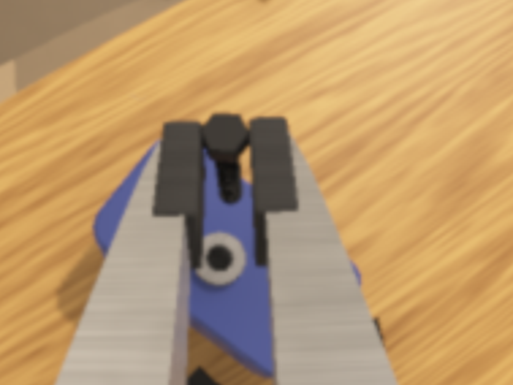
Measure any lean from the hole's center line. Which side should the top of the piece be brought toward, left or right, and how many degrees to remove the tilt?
Right, 8°

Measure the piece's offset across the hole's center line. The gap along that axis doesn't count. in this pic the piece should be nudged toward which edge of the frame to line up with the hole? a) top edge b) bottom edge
b

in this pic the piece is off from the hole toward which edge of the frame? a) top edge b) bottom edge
a

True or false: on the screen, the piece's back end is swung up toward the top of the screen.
True
